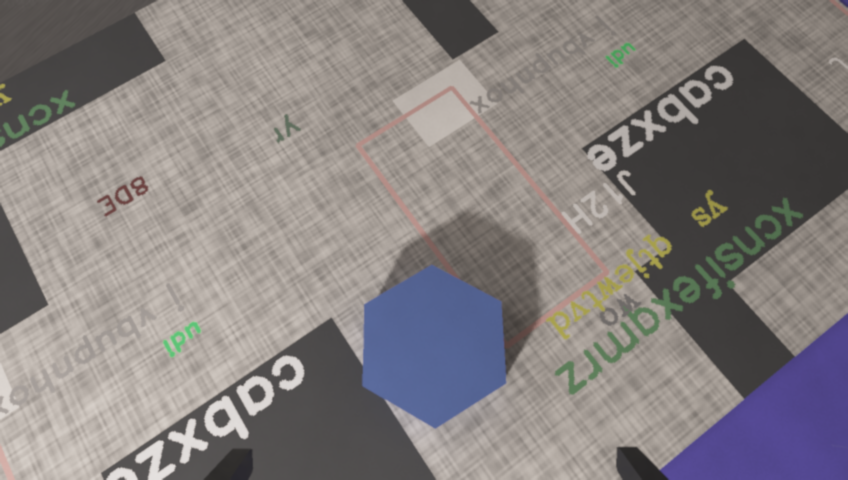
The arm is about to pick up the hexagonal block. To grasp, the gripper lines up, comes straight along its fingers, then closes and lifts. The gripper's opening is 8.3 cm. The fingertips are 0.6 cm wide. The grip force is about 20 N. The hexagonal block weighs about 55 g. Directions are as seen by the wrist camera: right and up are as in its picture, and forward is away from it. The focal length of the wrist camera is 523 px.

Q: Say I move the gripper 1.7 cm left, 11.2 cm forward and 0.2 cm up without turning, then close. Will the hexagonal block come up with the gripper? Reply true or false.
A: false

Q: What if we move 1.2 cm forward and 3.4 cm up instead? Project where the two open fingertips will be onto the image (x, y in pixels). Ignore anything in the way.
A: (268, 305) and (598, 302)
